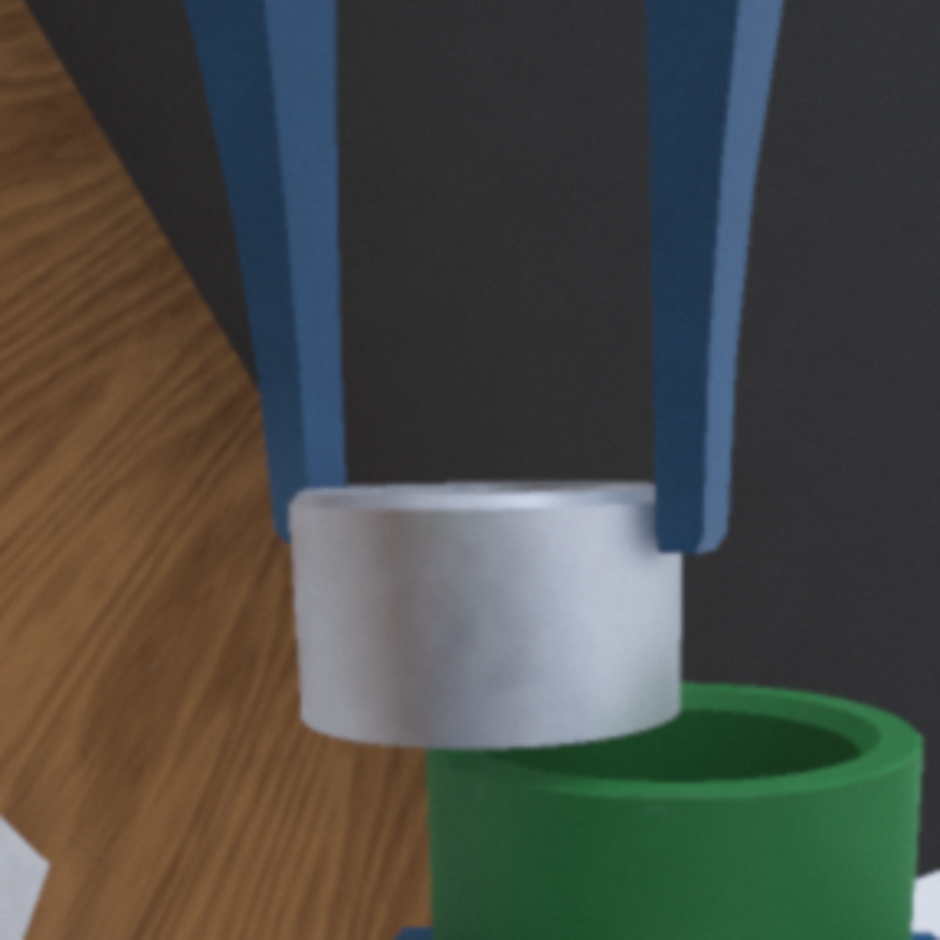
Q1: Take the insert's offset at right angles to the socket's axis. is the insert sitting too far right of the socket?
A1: no
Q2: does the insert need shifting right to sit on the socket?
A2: yes
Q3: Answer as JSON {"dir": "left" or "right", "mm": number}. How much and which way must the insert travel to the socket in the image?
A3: {"dir": "right", "mm": 18.5}
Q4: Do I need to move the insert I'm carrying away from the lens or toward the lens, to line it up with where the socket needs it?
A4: I need to move it away from the lens.
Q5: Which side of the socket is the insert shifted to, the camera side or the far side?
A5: The camera side, 5.6 mm.
